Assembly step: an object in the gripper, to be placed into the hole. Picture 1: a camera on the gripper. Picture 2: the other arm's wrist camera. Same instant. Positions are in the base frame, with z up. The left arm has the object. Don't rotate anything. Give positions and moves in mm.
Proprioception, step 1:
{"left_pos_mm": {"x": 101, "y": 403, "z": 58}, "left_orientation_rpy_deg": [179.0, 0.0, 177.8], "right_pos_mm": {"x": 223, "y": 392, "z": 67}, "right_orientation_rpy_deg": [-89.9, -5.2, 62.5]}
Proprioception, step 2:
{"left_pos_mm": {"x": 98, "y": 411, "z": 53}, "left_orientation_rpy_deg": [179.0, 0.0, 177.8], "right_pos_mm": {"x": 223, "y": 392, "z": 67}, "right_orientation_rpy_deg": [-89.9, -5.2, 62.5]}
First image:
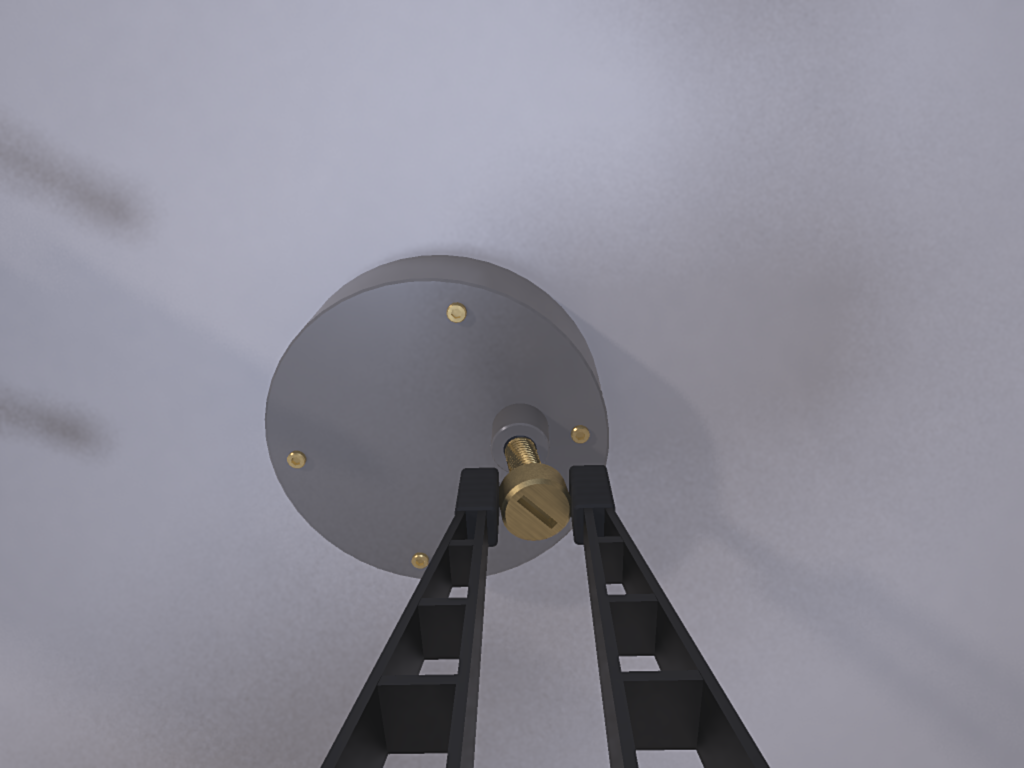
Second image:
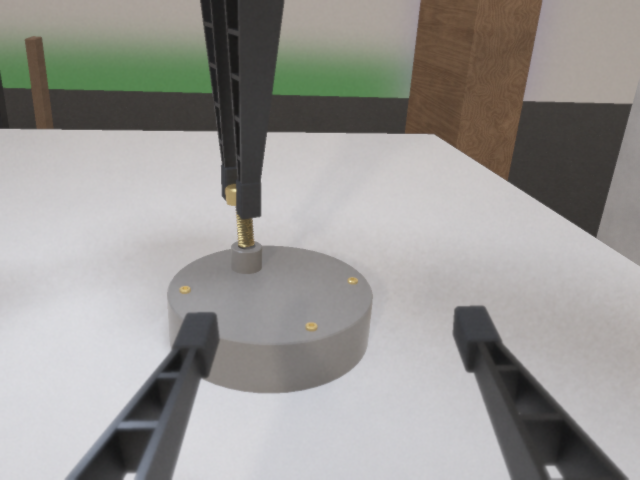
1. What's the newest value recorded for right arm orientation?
[-89.9, -5.2, 62.5]
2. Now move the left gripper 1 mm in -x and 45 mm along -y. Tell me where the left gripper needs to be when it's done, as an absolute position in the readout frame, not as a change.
{"x": 97, "y": 366, "z": 53}
